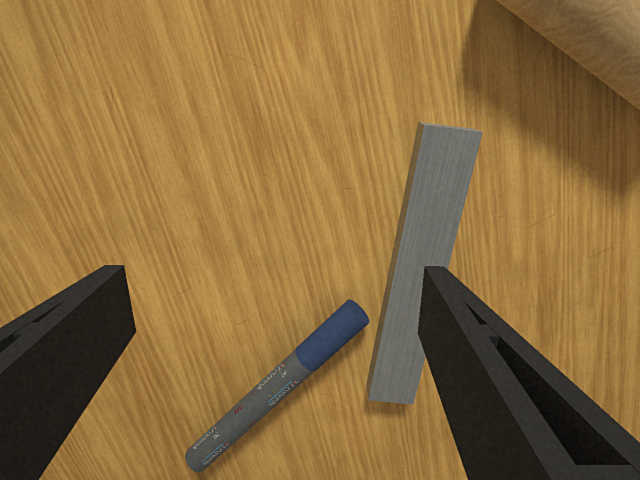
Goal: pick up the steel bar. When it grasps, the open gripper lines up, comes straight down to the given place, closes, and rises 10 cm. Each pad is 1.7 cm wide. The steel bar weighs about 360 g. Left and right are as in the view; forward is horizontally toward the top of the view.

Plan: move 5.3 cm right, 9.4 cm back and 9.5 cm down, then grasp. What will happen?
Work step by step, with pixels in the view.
Open fingertips: (340, 367) and (467, 368)
Their height above the table: 1.9 cm
Way in: clear.
Between the pads: nothing. They close 0.7 cm short of it.
Answer: The fingers miss it, and close on air.

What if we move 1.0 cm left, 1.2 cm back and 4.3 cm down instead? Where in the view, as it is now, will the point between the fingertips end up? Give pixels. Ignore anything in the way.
(258, 267)
